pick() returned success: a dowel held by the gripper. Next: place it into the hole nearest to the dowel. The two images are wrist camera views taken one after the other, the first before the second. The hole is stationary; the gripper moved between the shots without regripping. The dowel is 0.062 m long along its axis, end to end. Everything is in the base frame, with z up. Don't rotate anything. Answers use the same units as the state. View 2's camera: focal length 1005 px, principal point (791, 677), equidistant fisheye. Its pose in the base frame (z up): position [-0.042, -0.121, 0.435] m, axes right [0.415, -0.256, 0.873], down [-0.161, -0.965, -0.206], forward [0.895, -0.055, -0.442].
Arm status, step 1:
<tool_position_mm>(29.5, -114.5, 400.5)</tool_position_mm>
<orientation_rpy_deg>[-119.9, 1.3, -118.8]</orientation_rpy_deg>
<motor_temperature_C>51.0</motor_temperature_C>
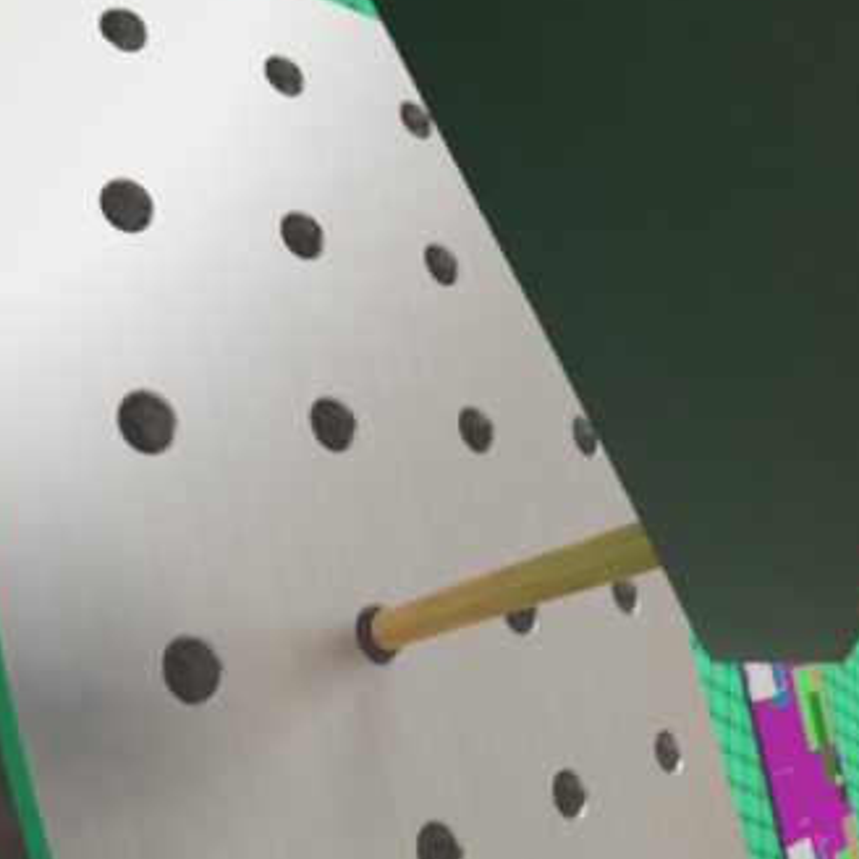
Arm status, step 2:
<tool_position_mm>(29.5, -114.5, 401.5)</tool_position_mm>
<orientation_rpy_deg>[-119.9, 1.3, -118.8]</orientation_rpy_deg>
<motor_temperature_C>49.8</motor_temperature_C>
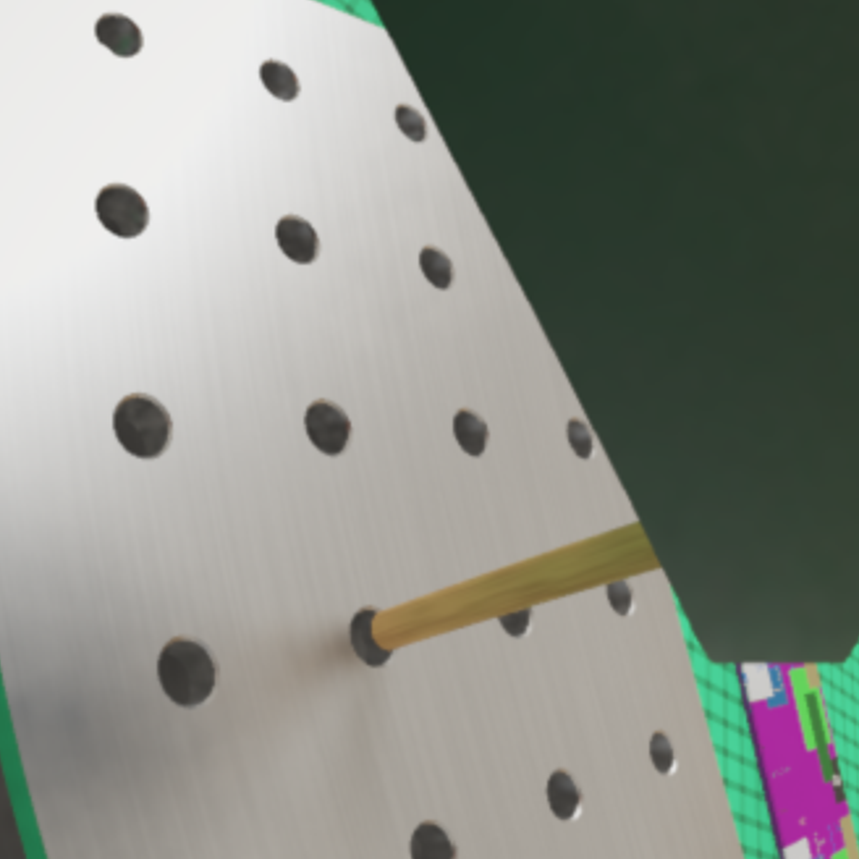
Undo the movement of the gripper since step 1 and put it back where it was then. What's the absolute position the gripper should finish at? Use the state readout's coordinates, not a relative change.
(29.5, -114.5, 400.5)
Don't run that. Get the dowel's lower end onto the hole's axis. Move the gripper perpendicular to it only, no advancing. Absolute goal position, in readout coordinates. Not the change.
(29.5, -114.6, 401.5)
